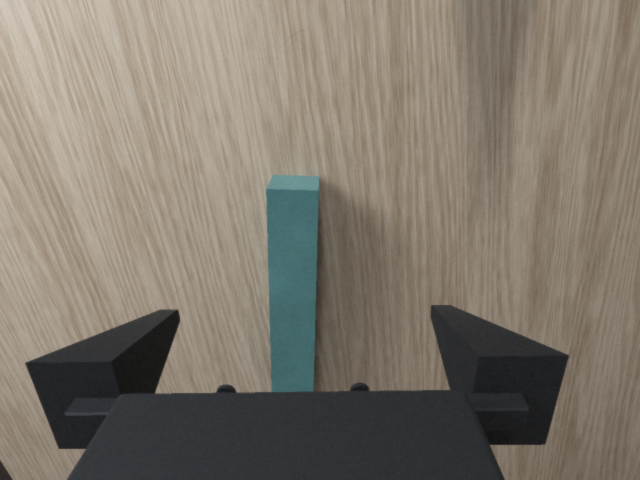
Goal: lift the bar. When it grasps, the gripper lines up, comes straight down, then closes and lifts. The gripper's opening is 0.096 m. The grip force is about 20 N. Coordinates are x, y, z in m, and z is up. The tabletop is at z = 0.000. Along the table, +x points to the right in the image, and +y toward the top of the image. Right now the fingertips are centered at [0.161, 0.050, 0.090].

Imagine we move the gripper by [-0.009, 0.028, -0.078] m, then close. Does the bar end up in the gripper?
Yes
